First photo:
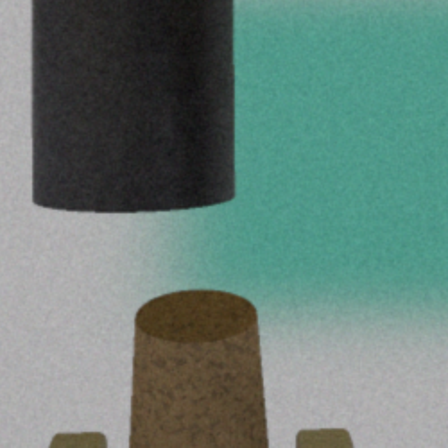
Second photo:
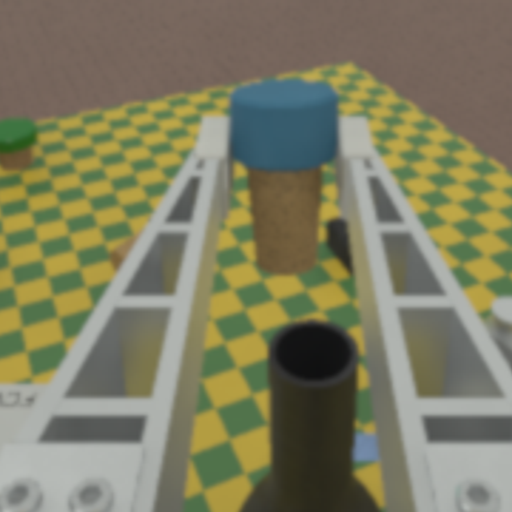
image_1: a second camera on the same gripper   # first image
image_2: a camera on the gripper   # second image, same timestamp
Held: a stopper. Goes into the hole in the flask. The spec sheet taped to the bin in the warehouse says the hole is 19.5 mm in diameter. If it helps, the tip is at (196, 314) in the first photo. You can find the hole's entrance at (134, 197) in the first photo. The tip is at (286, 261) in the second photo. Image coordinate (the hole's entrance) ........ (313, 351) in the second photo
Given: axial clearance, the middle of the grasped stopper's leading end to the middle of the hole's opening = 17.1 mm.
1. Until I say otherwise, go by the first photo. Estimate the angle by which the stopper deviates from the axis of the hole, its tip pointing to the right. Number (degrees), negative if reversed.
-1

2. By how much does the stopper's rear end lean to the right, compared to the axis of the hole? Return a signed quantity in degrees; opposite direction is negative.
1

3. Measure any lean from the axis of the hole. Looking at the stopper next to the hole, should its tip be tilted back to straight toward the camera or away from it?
Its tip should be tilted back away from the camera.

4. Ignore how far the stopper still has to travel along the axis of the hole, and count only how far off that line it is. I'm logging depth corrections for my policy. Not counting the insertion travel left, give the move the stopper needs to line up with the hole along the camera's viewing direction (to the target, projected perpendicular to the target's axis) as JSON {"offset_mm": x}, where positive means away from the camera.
{"offset_mm": -13.9}

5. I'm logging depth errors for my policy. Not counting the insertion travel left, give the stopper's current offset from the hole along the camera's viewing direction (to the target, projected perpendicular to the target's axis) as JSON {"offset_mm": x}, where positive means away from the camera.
{"offset_mm": 13.9}

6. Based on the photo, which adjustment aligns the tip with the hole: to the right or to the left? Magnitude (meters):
0.0073 m left

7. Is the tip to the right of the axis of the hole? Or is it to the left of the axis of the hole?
right

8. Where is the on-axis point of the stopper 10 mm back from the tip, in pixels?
(197, 387)

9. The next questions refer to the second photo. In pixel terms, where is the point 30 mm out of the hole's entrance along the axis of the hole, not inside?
(314, 254)

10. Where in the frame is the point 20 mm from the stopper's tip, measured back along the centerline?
(285, 188)

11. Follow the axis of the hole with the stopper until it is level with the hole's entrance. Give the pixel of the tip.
(286, 312)

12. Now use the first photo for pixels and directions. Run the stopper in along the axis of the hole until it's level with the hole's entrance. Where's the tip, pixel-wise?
(195, 180)
